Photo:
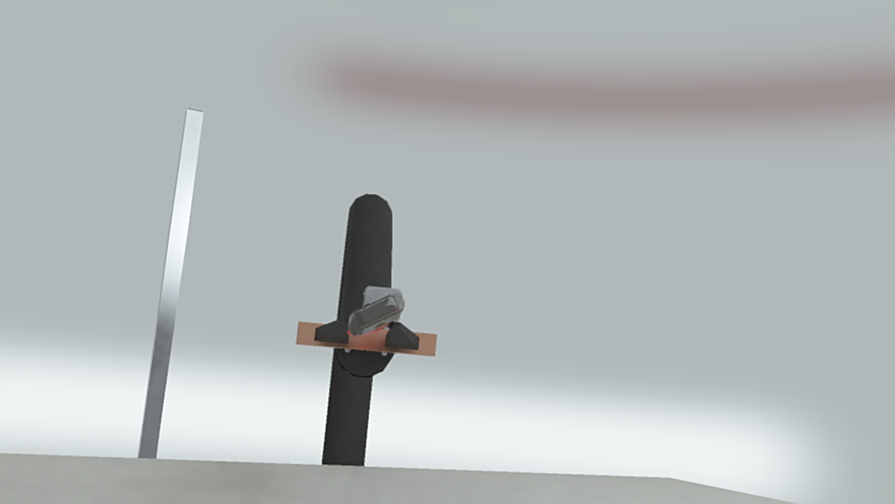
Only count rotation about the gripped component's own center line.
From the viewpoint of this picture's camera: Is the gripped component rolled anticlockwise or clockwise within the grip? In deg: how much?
anticlockwise, 31°

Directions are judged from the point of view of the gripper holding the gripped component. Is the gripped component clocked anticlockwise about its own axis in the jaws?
no
